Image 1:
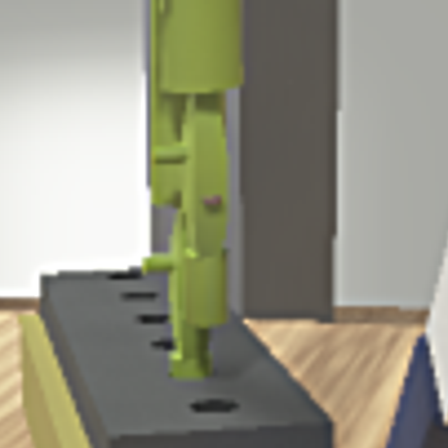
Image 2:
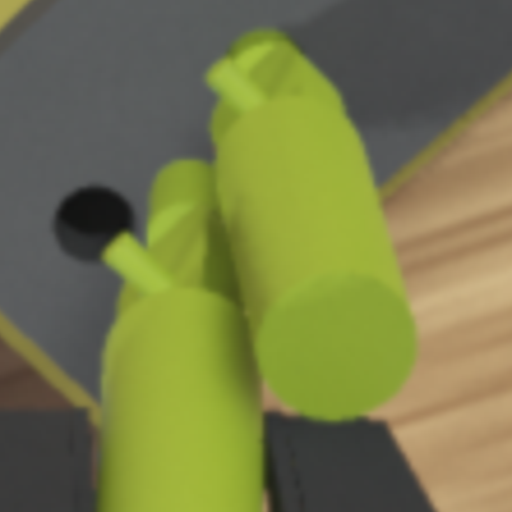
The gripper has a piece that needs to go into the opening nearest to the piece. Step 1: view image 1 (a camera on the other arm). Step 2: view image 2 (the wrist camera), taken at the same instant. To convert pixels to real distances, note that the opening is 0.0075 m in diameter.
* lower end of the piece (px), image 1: (207, 321)
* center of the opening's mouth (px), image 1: (213, 406)
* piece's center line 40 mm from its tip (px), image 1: (201, 51)
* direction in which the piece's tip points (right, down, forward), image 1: [0.07, 0.92, 0.39]
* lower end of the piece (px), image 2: (189, 194)
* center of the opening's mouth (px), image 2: (94, 225)
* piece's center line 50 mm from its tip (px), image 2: (180, 450)
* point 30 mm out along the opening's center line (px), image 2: (100, 350)
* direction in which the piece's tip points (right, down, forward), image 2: [0.08, -0.46, 0.88]
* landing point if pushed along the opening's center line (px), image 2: (183, 155)
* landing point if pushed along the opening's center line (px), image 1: (207, 389)
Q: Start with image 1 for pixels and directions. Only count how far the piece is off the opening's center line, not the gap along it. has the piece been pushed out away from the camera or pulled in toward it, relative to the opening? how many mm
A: pushed out away from the camera, 10.1 mm
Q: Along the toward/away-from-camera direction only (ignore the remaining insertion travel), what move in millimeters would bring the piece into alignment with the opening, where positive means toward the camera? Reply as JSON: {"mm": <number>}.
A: {"mm": 10.1}
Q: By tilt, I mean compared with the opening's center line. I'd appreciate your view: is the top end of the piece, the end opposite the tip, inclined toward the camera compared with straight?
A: Yes
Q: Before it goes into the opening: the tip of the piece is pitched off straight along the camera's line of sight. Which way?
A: Away from the lens
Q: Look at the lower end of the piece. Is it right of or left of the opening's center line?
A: left
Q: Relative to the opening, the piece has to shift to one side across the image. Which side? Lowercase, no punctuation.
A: right
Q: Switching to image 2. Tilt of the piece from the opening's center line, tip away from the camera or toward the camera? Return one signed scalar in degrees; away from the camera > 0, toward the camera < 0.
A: -1
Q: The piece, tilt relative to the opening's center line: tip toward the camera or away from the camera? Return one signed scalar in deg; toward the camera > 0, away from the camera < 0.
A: +1
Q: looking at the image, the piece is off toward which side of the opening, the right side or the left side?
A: the right side
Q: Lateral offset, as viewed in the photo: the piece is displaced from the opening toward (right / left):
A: Right
